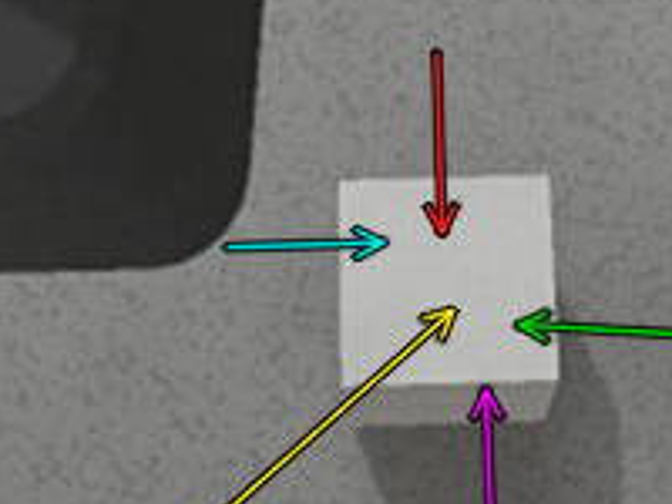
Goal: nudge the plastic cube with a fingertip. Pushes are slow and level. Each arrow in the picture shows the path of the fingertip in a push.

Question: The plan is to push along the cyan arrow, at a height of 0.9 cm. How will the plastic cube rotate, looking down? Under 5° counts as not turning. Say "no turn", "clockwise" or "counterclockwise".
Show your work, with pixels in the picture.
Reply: The push goes from [227, 247] to [382, 242].
In the picture, it goes mostly right.
The center of mass is at [446, 306]. Projected to the push's height, it's at [446, 315].
The push's line passes above the center of mass.
Pushing right, above the center of mass, turns it clockwise.
Answer: clockwise
